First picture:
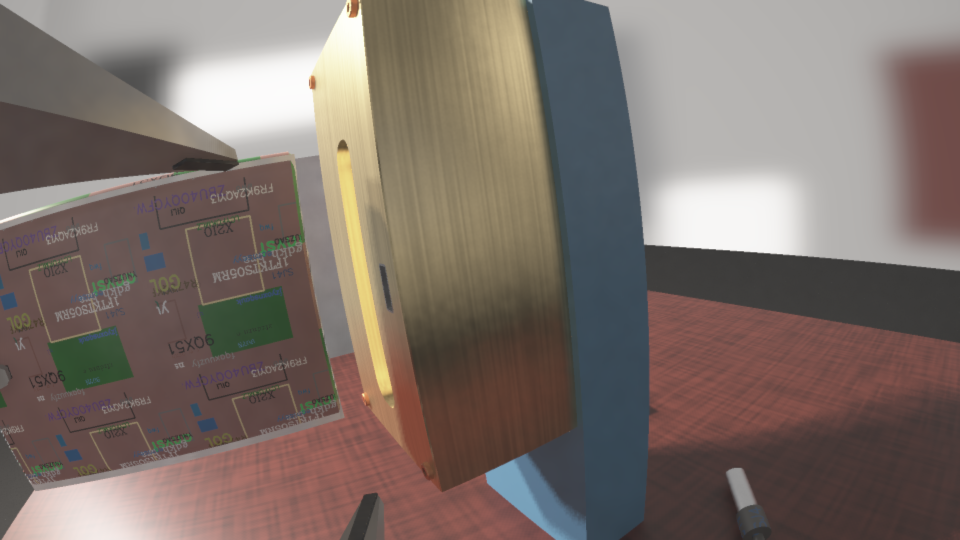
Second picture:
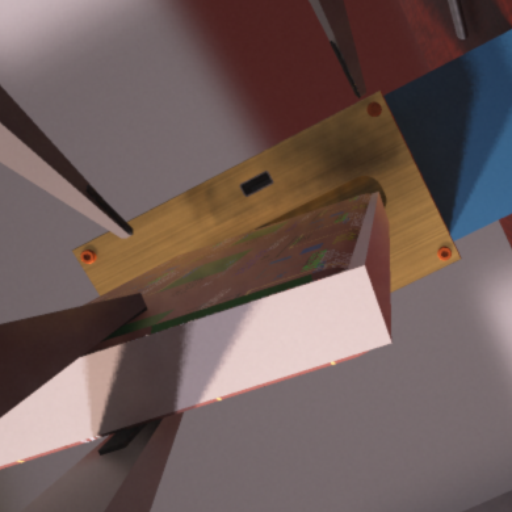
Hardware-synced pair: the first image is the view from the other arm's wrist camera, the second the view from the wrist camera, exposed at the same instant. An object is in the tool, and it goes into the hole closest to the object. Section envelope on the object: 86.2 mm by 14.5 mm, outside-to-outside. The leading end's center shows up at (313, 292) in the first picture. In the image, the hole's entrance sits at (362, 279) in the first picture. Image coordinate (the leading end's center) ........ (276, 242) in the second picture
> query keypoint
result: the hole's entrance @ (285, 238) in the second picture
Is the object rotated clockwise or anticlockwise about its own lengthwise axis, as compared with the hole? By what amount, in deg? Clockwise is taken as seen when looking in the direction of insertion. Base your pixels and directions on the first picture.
clockwise, 8°

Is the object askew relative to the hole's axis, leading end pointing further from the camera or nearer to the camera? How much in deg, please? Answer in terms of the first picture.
nearer, 1°

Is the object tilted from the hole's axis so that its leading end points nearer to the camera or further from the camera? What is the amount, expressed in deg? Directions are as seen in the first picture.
nearer, 1°

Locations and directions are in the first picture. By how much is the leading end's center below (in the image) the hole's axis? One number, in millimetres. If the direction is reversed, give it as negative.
0

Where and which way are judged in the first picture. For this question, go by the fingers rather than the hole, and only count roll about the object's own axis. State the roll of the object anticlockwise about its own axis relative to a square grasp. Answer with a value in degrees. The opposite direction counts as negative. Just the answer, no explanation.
0

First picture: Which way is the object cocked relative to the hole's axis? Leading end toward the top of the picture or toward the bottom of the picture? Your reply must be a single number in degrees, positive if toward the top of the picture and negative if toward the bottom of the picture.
0

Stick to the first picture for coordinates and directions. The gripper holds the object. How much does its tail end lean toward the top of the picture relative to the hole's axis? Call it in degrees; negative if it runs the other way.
0
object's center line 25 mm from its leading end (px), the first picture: (235, 310)
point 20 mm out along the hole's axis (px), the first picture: (302, 292)
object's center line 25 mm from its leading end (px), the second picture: (261, 256)
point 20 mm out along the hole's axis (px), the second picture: (275, 246)
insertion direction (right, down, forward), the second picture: [0.00, -0.18, 0.98]
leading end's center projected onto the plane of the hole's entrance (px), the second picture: (285, 235)
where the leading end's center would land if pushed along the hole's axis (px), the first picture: (363, 280)

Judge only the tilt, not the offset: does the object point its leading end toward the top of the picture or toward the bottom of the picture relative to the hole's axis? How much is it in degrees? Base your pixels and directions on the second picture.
up, 1°

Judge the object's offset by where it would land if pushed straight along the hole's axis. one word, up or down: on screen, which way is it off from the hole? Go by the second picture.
up

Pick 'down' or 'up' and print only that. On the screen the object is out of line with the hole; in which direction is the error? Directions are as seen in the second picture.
up

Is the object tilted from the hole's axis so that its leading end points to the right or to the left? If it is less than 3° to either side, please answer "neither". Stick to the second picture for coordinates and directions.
neither

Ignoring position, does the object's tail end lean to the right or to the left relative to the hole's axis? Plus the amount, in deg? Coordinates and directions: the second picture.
right, 1°
